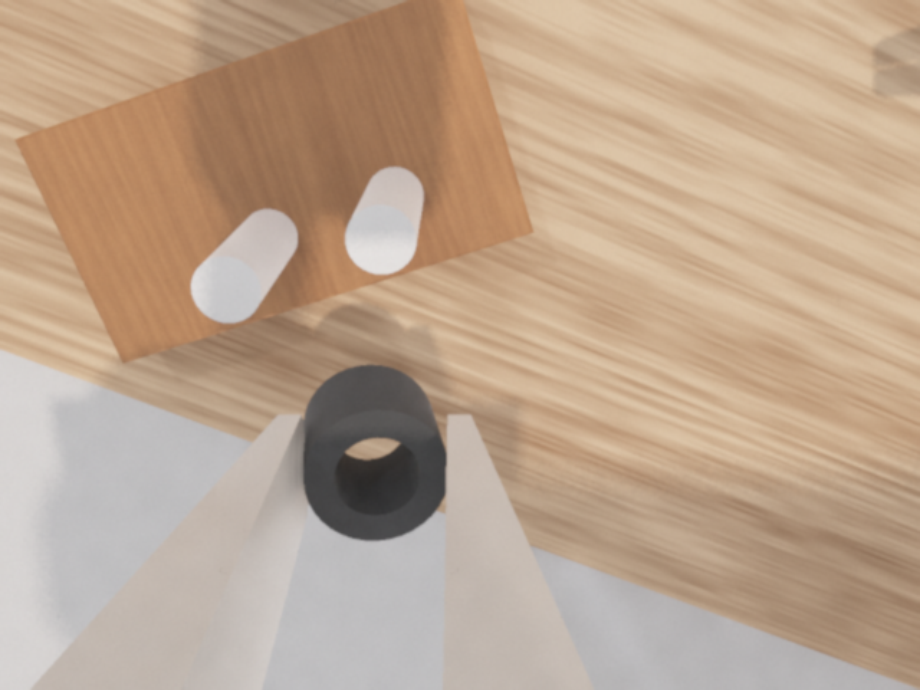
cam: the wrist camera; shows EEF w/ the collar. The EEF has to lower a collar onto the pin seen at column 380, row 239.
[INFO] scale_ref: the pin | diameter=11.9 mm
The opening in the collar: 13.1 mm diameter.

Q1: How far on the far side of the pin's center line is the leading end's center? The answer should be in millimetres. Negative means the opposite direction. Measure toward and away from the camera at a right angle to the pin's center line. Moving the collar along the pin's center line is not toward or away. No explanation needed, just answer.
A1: 30
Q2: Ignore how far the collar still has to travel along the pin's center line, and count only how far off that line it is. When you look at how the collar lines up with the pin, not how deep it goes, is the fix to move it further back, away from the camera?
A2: No
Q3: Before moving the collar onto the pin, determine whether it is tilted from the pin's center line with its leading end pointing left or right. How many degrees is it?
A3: 9° left
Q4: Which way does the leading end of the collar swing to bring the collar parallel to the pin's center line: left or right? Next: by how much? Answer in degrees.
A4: 9° right
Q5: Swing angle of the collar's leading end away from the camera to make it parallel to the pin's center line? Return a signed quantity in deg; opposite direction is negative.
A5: -2
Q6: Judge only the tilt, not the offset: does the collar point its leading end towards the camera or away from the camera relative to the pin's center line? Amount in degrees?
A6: 2° away
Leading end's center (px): (369, 424)
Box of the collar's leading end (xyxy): [303, 364, 433, 482]
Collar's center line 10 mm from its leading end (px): (373, 450)
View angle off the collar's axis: 25°
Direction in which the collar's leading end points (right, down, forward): [-0.15, -0.33, 0.93]
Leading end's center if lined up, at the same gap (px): (377, 250)
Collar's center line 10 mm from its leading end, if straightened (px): (363, 451)
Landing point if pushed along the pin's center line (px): (372, 407)
